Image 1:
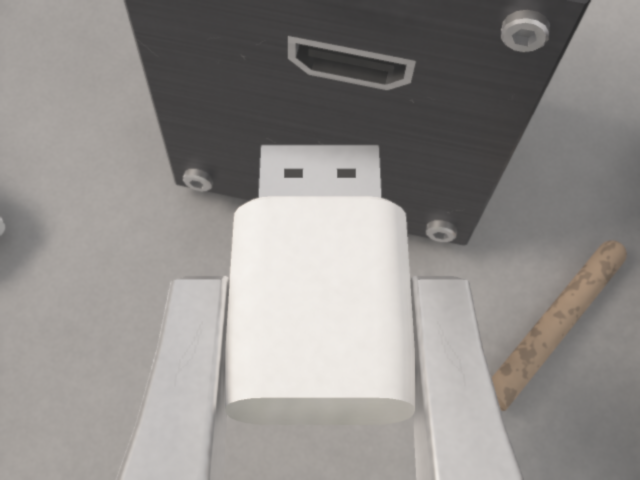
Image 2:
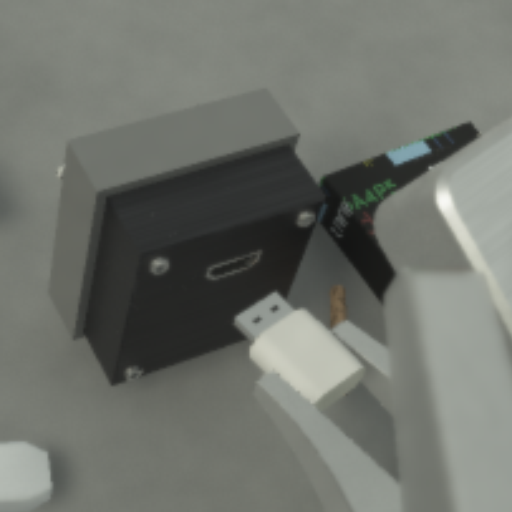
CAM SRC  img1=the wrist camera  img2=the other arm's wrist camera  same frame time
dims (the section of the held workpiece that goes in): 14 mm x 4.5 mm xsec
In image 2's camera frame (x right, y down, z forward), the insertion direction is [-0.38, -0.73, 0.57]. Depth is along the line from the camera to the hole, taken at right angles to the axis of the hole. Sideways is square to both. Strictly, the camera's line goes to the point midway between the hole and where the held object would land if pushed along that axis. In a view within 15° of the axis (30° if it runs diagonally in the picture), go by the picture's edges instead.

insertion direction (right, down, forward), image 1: [0.21, -0.88, 0.43]
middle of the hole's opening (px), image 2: (233, 266)
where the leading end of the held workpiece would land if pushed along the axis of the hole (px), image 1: (341, 70)
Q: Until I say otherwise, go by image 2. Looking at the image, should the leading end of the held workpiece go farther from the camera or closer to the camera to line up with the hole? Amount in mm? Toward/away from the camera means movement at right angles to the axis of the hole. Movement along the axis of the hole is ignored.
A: closer, 0.6 mm
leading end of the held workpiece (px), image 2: (253, 309)
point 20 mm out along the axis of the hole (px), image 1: (316, 198)
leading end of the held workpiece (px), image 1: (319, 154)
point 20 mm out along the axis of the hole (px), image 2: (270, 325)
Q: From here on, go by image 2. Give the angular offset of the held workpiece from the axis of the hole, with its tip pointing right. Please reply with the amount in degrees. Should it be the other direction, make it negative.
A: -12.6
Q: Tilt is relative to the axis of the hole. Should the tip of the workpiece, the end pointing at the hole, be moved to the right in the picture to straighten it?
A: Yes
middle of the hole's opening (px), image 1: (349, 65)
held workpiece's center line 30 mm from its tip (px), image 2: (332, 387)
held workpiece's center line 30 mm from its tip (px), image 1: (319, 393)
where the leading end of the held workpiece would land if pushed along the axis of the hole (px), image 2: (229, 270)
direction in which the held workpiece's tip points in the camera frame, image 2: [-0.57, -0.61, 0.56]
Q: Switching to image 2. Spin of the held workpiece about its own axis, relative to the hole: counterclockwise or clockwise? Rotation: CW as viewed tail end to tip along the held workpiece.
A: counterclockwise
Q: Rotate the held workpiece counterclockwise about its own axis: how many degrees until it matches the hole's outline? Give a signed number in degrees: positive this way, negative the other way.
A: -2.5
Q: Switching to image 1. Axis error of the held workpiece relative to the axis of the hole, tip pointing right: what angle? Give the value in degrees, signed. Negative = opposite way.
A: -11.7
